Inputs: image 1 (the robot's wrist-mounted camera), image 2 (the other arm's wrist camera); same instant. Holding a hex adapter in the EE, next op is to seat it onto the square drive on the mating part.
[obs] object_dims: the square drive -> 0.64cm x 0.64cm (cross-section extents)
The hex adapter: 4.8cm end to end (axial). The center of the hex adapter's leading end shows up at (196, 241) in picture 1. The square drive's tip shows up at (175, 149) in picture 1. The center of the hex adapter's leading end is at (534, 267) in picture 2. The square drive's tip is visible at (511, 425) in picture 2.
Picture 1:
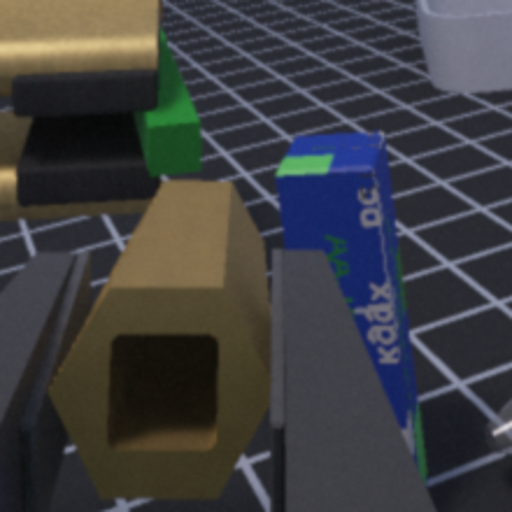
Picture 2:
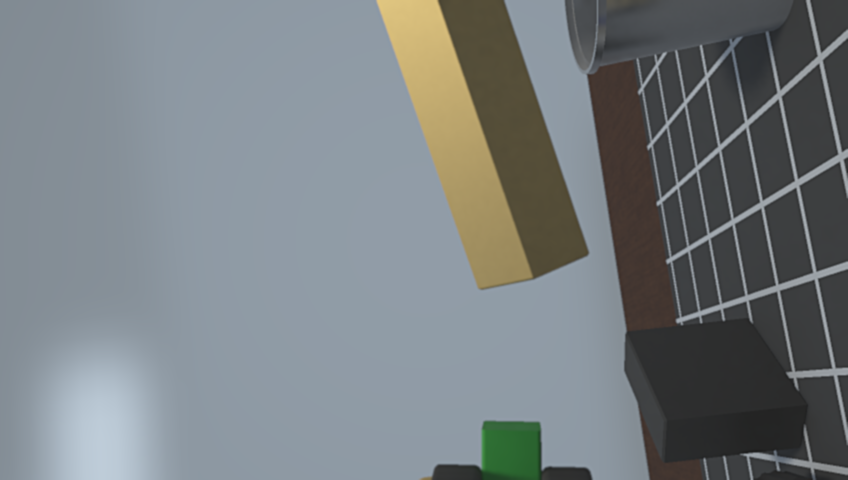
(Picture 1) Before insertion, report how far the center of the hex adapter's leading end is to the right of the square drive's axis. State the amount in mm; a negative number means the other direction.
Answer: -1.0

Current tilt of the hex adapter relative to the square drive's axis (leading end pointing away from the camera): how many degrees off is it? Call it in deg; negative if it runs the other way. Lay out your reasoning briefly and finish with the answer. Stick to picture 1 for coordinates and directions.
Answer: Leading end at (196, 241)
30 mm back along its center line: (180, 315)
If it were straight, that would be at (256, 430)
The difference has a component of 119.3 px nearer to the camera
At about 11.15 px/mm, that's 119.3 / 11.15 = 10.7 mm
Its rear end leans asin(10.7 / 30) = 21° that way, so its leading end points further from the camera
=> 21

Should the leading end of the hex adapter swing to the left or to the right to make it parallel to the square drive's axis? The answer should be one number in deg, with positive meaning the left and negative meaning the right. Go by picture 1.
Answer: 5

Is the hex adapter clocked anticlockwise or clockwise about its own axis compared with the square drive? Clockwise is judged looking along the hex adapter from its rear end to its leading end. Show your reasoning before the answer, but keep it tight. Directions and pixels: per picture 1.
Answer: Across its leading end, its midline runs from (132, 240) to (259, 241)
Matched to the square drive, that would run from (132, 245) to (259, 237)
So it's rolled about 4° clockwise
=> clockwise

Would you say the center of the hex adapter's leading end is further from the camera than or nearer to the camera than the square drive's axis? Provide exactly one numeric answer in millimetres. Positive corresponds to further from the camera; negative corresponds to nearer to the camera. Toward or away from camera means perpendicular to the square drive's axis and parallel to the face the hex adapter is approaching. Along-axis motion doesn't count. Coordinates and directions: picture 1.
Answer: 2.4
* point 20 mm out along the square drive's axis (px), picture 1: (202, 230)
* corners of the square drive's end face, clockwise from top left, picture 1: (148, 126), (201, 121), (201, 171), (149, 177)
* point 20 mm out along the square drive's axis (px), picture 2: (510, 242)
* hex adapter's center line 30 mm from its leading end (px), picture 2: (443, 3)
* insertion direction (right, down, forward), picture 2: [0.00, 1.00, -0.06]
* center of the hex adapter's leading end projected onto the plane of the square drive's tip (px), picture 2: (535, 426)
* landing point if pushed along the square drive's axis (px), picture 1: (173, 169)
